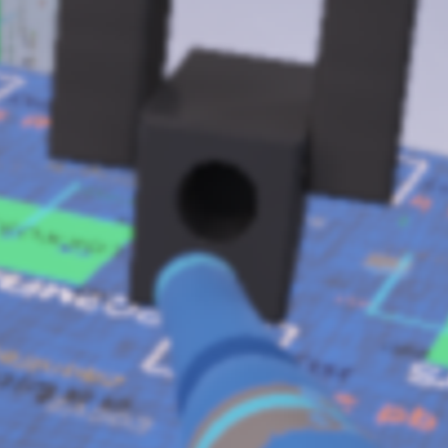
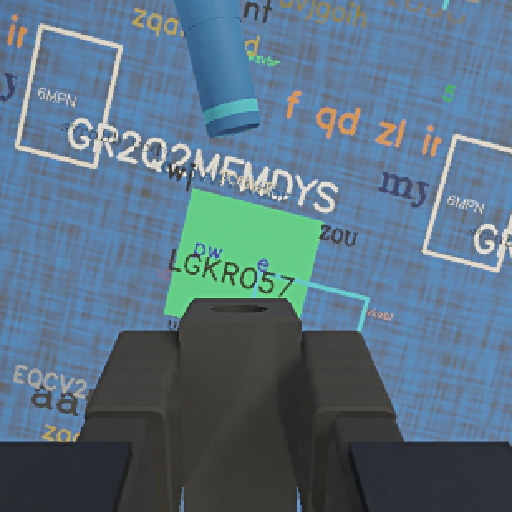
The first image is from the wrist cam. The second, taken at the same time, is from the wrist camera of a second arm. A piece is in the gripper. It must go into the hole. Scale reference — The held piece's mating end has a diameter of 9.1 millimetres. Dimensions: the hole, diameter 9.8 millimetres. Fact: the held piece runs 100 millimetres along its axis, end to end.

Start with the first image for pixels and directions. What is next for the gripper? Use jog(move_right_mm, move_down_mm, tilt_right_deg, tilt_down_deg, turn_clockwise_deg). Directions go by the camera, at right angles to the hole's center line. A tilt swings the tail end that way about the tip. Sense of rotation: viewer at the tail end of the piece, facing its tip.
jog(-0.2, -3.8, -13, -3, 0)
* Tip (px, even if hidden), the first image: [196, 295]
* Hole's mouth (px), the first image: [217, 202]
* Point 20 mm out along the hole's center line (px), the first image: [201, 240]
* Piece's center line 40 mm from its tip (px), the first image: [256, 430]
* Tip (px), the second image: [234, 130]
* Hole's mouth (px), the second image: [239, 308]
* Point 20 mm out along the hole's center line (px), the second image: [238, 186]
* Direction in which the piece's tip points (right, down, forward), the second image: [0.23, 0.94, 0.25]
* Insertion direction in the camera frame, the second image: [0.00, 0.96, 0.28]
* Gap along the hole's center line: 28.8 mm
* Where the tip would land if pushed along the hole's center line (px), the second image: [235, 305]
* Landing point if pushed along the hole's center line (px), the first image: [220, 234]
